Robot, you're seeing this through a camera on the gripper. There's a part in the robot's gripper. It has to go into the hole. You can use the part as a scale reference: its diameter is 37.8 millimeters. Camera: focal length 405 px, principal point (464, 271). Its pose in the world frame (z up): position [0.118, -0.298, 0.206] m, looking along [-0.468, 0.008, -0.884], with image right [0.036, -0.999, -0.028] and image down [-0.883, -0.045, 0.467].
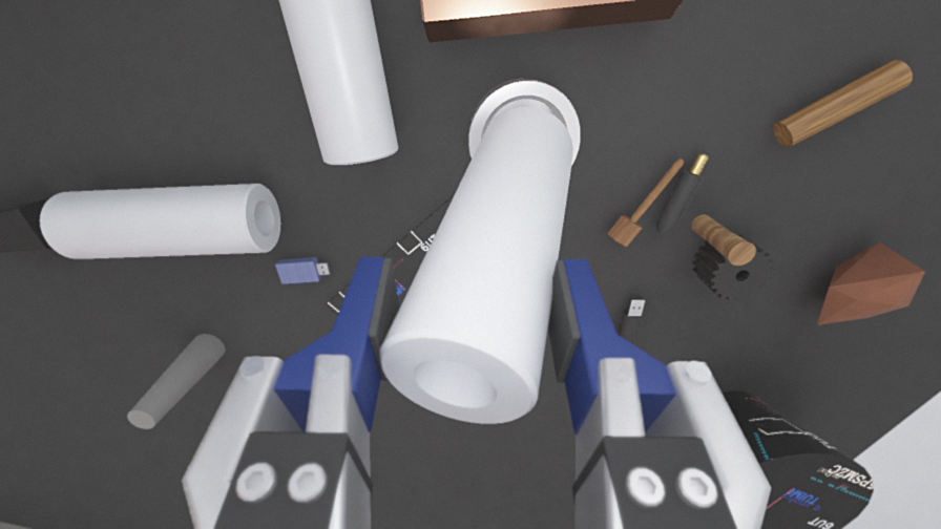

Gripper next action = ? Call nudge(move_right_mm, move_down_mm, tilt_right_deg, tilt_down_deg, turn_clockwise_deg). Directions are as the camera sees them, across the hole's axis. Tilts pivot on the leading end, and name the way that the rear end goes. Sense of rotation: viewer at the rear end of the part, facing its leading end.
nudge(2.7, 1.7, 13, -17, 0)
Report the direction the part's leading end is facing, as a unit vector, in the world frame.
[0.30, -0.22, -0.93]
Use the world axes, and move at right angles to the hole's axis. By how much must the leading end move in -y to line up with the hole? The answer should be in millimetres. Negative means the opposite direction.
2.7
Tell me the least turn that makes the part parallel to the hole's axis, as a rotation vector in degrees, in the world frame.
[13, 18, 0]
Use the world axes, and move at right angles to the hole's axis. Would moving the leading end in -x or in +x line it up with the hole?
-x
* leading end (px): (526, 152)
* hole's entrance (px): (524, 142)
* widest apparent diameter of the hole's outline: 83 px
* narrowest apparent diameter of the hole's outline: 77 px
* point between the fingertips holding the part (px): (472, 284)
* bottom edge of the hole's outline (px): (521, 181)
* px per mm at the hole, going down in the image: 2.1
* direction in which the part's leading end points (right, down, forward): [0.25, -0.69, 0.68]
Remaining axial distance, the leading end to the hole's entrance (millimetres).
Unclear when looking along the axis: roughly 14 to 36 mm. A side view would settle it.
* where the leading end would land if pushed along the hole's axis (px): (519, 138)
